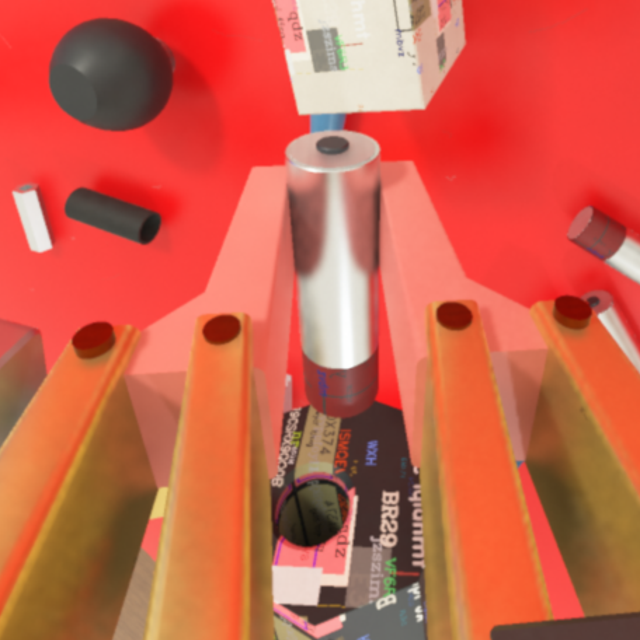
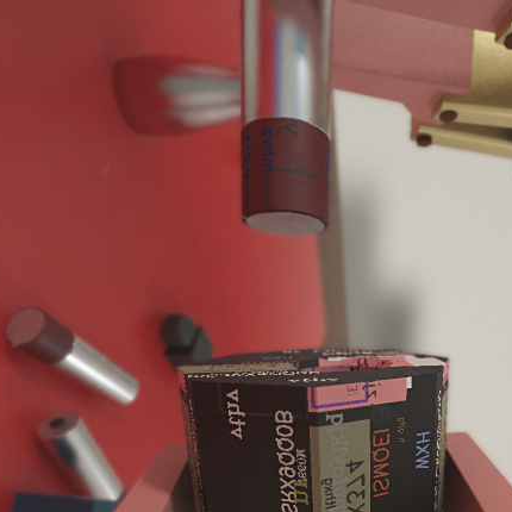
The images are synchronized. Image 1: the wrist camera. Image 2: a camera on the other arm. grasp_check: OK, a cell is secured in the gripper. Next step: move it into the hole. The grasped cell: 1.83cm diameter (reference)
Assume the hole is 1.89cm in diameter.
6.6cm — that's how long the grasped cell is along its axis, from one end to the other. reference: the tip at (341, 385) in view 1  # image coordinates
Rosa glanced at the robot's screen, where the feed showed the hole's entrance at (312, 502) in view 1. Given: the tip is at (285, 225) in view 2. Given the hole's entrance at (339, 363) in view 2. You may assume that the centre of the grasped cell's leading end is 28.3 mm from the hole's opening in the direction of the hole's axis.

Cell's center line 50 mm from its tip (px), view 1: (335, 214)
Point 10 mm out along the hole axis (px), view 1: (306, 475)
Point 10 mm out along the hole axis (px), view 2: (338, 314)
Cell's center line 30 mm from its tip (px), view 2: (287, 65)
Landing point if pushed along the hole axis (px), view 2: (293, 359)
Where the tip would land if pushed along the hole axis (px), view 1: (355, 465)
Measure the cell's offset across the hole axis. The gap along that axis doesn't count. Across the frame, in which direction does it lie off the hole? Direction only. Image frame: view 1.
right
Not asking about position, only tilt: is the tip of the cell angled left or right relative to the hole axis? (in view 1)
Left
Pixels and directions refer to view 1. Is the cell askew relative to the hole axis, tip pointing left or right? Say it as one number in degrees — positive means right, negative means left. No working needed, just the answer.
-5
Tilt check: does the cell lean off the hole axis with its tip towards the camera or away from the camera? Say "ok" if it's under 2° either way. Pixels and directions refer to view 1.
Away
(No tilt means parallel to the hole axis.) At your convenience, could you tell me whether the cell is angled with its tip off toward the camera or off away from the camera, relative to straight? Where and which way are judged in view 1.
Away
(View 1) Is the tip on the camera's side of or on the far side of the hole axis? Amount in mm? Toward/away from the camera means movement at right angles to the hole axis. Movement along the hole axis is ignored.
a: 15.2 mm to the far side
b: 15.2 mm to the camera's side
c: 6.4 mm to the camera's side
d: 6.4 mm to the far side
d
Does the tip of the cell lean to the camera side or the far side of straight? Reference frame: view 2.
It leans to the camera side, by 6°.
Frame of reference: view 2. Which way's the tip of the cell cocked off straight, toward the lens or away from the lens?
Toward
